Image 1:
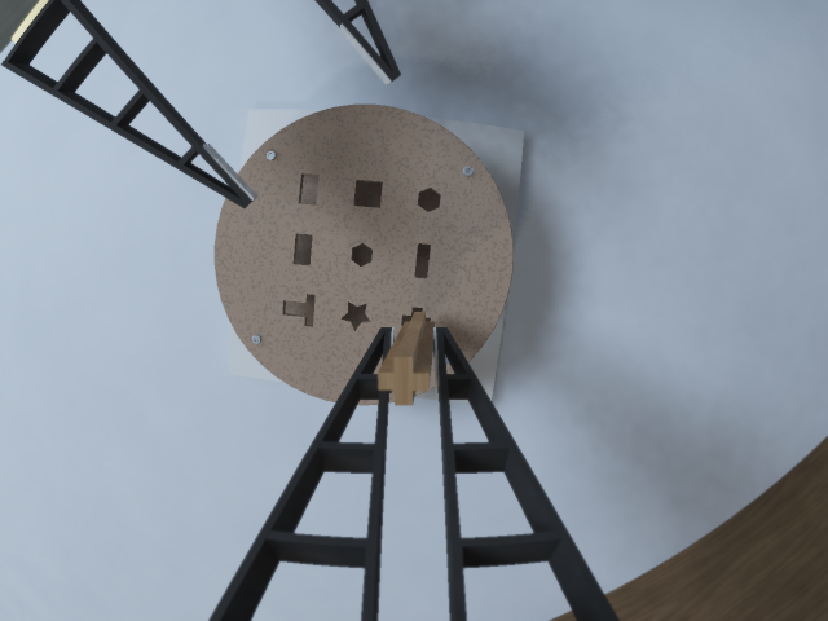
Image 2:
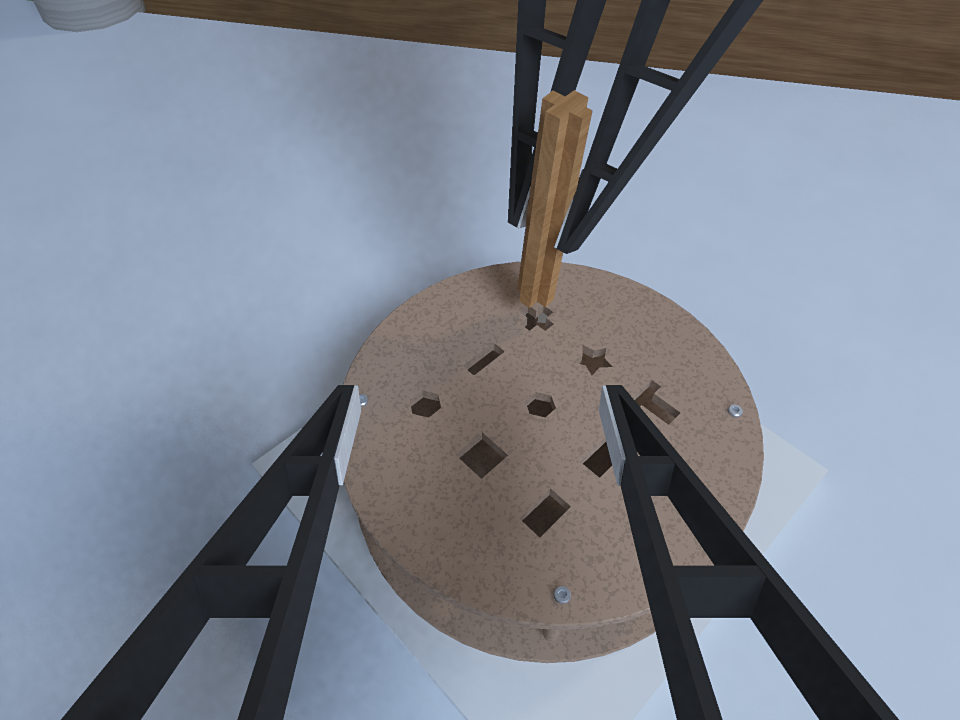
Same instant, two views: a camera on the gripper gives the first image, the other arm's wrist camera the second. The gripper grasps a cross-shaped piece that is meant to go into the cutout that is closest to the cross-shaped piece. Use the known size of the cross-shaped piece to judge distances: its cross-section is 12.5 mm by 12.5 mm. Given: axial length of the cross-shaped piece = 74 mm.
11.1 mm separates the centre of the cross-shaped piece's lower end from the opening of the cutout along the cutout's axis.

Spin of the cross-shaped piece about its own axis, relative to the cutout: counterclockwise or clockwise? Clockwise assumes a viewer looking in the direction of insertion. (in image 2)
counterclockwise
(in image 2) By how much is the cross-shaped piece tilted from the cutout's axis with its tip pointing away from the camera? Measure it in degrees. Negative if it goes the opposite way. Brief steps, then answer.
If it were straight, the cross-shaped piece would be seen about 44° from end-on
It's seen about 41° from end-on
Its tail end leans 44 - 41 = 3° toward the camera, so its tip points away from the camera
Answer: 3
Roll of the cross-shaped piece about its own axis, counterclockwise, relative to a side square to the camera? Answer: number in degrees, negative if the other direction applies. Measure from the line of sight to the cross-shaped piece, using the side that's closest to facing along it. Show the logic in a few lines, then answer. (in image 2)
Across its tip, its midline runs from (521, 285) to (549, 303)
Square to the camera, that would run from (517, 291) to (553, 297)
So it's rolled about 30° clockwise
Answer: -30
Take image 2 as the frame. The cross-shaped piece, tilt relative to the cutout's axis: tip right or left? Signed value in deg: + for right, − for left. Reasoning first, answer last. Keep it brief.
Tip at (535, 294)
50 mm back along its center line: (554, 180)
If it were straight, that would be at (546, 173)
The difference has a component of 8.9 px right
At about 3.51 px/mm, that's 8.9 / 3.51 = 2.5 mm
Its tail end leans asin(2.5 / 50) = 3° that way, so its tip points left
Answer: -3
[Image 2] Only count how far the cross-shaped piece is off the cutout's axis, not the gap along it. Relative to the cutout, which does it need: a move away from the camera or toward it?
toward
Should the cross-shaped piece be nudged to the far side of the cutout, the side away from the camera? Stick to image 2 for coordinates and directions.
No
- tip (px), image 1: (420, 327)
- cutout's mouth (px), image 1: (416, 321)
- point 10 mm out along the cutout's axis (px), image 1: (416, 326)
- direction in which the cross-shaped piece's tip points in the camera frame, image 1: [0.07, -0.14, 0.99]
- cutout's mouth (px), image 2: (536, 317)
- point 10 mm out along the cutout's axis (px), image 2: (538, 298)
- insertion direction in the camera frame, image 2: [0.01, 0.61, 0.79]
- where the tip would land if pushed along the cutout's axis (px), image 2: (533, 315)
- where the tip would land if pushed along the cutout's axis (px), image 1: (419, 322)
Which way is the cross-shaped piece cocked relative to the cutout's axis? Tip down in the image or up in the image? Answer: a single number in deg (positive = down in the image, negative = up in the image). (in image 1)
1
